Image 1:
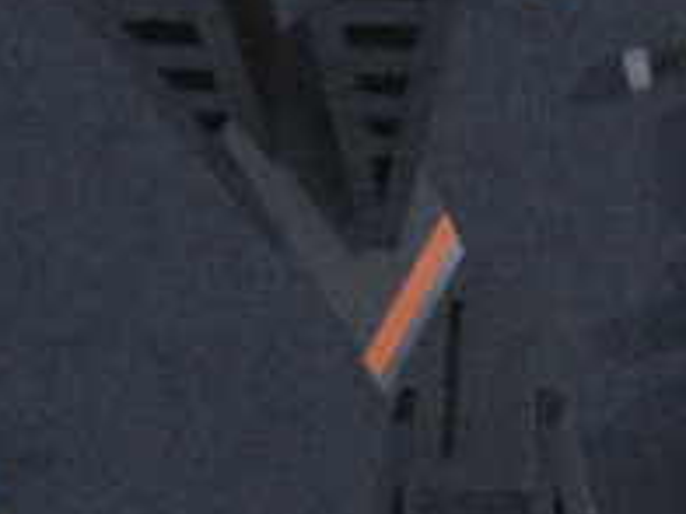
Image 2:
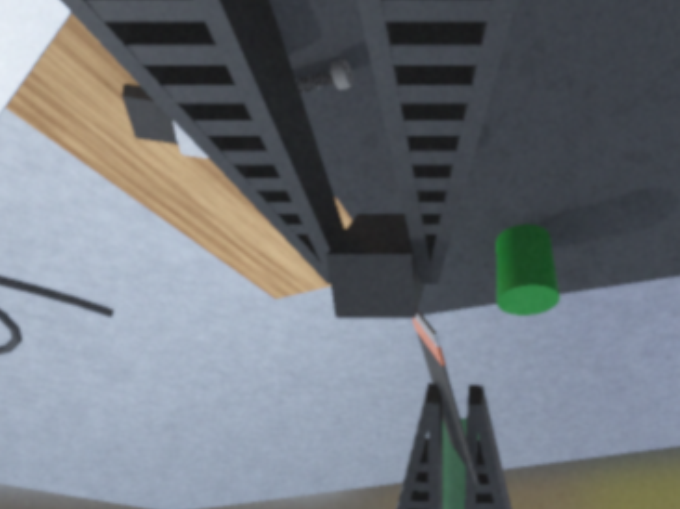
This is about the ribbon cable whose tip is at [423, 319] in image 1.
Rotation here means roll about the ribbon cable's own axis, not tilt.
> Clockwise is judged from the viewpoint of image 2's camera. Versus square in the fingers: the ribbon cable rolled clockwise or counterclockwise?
counterclockwise
